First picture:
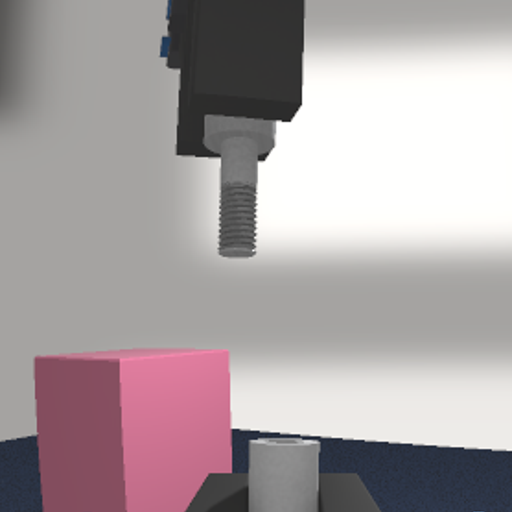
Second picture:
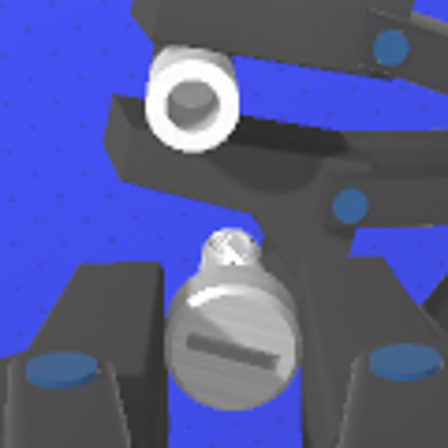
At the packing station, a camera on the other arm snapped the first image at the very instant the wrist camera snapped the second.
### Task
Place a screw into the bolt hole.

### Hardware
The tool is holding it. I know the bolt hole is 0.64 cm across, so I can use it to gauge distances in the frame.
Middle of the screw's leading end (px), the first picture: (237, 254)
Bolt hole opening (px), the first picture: (284, 441)
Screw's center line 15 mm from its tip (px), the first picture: (239, 161)
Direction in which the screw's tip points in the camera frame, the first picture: [-0.01, 1.00, -0.08]
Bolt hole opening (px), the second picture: (192, 106)
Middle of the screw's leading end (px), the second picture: (231, 256)
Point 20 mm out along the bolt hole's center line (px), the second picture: (193, 150)
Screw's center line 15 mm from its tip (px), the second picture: (232, 312)
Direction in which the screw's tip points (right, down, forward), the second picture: [0.01, -0.14, 0.99]
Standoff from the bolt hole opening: 28.5 mm
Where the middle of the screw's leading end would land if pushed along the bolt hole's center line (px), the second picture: (223, 176)
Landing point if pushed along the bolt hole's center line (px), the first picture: (233, 443)
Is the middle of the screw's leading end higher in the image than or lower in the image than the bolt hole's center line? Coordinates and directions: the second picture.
Lower
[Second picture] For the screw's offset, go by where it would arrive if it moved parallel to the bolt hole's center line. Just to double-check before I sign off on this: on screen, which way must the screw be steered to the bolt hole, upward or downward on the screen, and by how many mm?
Upward, 8.6 mm
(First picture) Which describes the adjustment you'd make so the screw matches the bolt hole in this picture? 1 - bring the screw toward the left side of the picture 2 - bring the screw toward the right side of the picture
2
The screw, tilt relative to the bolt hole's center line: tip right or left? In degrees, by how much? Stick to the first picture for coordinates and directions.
0°
